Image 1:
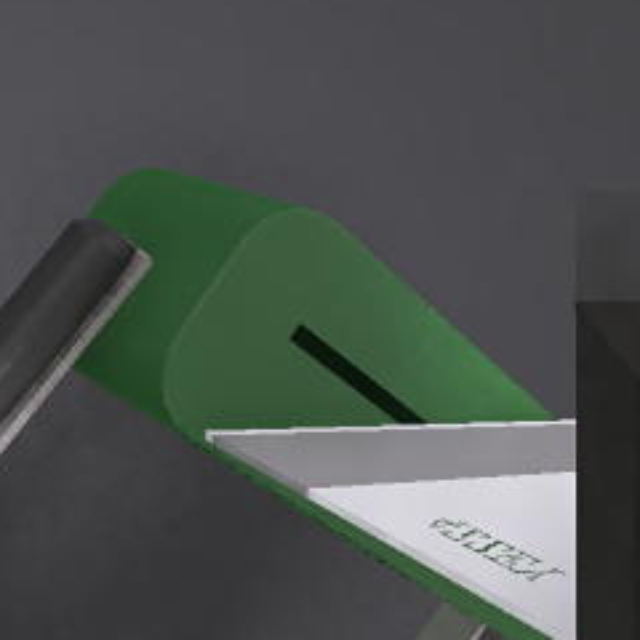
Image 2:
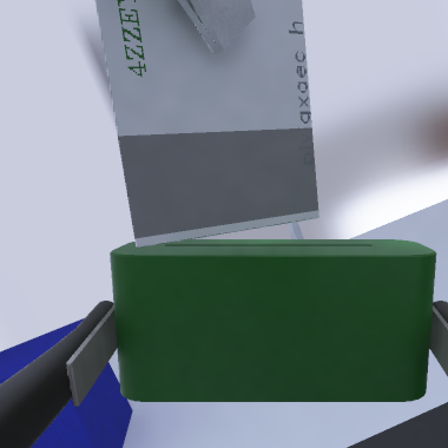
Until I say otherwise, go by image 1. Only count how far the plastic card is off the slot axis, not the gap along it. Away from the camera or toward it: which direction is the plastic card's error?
Toward the camera.
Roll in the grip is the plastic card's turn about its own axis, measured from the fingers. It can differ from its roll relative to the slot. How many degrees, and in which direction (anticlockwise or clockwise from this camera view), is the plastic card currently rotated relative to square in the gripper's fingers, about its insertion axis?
12°, clockwise
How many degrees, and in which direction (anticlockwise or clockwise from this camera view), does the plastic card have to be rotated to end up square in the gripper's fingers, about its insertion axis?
12°, anticlockwise
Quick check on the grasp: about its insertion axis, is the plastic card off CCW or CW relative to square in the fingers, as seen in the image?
CW
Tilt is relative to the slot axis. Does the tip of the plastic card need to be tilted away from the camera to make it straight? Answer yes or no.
no
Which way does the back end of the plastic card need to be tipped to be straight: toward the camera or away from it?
The back end needs to be tipped away from the camera.
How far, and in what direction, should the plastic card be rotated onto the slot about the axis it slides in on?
33 degrees clockwise
